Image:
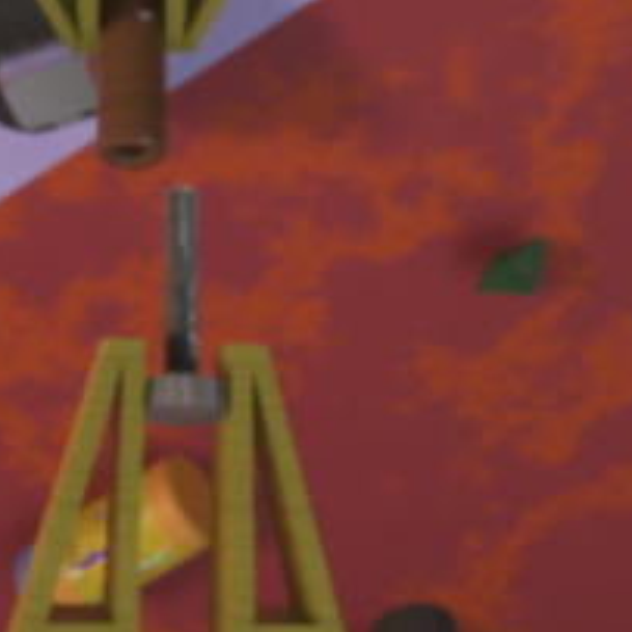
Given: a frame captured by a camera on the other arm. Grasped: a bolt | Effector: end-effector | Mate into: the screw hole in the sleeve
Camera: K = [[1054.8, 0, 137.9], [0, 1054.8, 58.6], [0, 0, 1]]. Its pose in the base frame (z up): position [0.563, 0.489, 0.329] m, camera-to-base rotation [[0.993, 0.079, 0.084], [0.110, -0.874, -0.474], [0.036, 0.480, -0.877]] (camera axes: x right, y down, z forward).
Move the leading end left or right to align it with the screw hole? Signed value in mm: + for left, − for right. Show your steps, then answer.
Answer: Leading end at (181, 193), screw hole at (131, 156)
Gap along the axis ≈ 4.7 mm
Pushed straight in, it lands at (180, 157)
Its miss has a component of 49.0 px right
Scale that way ≈ 8.2 px/mm
Offset = 49.0 / 8.2 = 6.0 mm
Answer: 6.0
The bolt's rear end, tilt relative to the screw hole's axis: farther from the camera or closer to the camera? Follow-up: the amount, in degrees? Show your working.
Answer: Leading end at (181, 193)
20 mm back along its center line: (181, 359)
If it were straight, that would be at (184, 361)
The difference has a component of 2.1 px closer to the camera
At about 2.3 px/mm, that's 2.1 / 2.3 = 0.9 mm
Its rear end leans asin(0.9 / 20) = 3° that way, so its leading end points farther from the camera
Answer: 3° closer
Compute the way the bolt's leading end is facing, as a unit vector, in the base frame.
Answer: [0.00, 0.48, -0.88]
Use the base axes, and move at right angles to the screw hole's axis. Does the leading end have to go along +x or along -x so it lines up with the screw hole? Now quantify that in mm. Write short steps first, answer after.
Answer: Move right ≈ -6.0 mm, along [0.99, 0.12, 0.05]
Move farther from the camera ≈ -0.6 mm, along [0.13, -0.85, -0.52]
x: -6.0 × 0.99 + -0.6 × 0.13 = -6.0 mm
Answer: 6.0 mm -x
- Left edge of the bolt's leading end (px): (165, 193)
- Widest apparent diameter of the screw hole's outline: 36 px
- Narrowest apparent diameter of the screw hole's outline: 15 px
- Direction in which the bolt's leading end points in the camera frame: [0.02, -0.84, 0.54]
